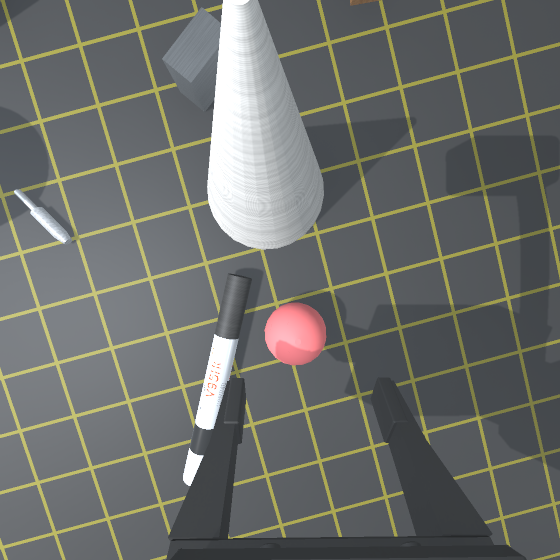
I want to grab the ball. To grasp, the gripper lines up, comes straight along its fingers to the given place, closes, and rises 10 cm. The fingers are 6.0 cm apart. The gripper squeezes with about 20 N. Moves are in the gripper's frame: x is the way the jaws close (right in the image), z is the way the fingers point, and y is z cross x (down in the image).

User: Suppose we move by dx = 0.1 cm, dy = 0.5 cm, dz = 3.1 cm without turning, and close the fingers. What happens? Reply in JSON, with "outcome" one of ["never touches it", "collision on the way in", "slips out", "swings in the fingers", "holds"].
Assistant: {"outcome": "slips out"}
